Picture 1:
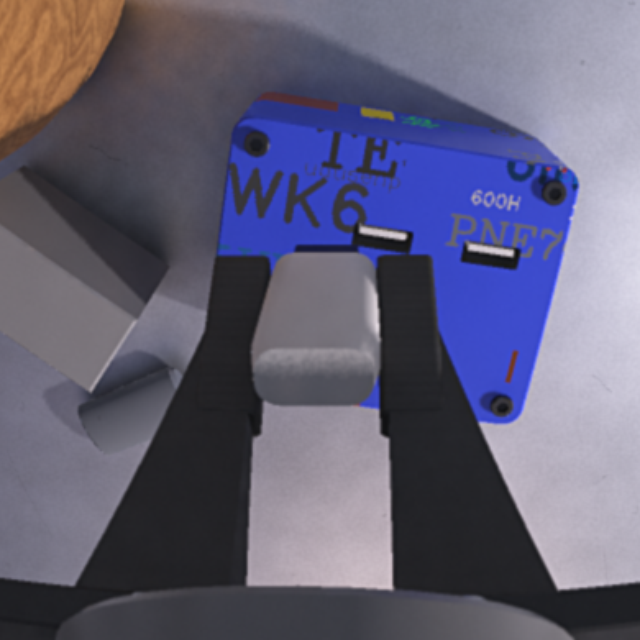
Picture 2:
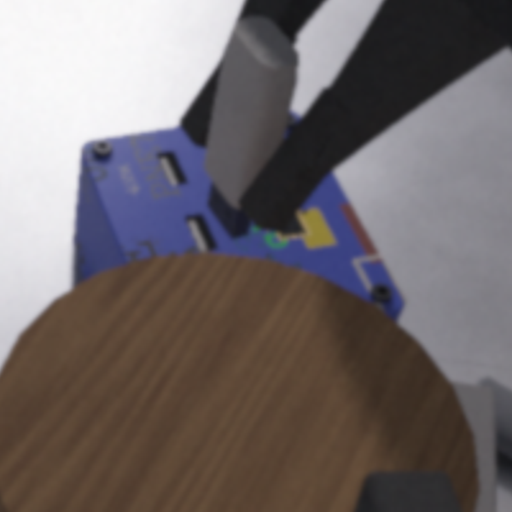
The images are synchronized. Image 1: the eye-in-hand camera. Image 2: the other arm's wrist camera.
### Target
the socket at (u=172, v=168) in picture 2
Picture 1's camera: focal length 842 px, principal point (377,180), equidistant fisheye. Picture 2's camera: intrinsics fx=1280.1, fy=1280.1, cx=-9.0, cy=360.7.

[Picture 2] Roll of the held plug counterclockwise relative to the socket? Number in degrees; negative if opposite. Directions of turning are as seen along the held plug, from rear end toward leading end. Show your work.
Across its leading end, its midline runs from (218,223) to (235,217)
Matched to the socket, that would run from (217,221) to (236,218)
So it's rolled about 10° counterclockwise
So: 10
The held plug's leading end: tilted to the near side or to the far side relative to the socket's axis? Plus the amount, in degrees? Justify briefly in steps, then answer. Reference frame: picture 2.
Leading end at (227,220)
50 mm back along its center line: (265,43)
If it were straight, that would be at (266,43)
The difference has a component of 0.7 px to the near side
At about 3.14 px/mm, that's 0.7 / 3.14 = 0.2 mm
Its rear end leans asin(0.2 / 50) = 0° that way
So: 0°
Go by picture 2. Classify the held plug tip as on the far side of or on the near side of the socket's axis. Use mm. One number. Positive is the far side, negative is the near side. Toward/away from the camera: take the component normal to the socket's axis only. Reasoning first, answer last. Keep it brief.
Picture 2: leading end at (227,220), socket at (172,168)
Picture 1: leading end at (327,255), socket at (490,255)
Let g be the gap along the axis, d the offset away from picture 2's camera, and s the offset to the right in picture 2
s ≈ 15.3 mm
In picture 2 it looks -9.9 mm out along the axis: 0.73 g + 0.68 d - 0.02 s = -9.9
In picture 1 it looks -12.8 mm out along the axis: 0.36 g + 0.82 d + 0.44 s = -12.8
Solving: g = 15.3 mm, d = -30.5 mm
So: -30.5
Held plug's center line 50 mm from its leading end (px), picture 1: (313,376)
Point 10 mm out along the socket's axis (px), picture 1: (498,271)
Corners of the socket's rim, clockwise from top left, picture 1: (464,239), (521,248), (516,270), (459,262)
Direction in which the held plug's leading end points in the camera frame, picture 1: [-0.02, -0.24, 0.97]
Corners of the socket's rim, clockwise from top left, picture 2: (155,153), (173,150), (189,183), (170,186)
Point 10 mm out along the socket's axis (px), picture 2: (177,138)
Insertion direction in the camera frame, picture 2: [-0.01, 0.62, 0.79]
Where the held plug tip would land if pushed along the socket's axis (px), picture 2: (217,264)
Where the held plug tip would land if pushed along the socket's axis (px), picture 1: (329,231)
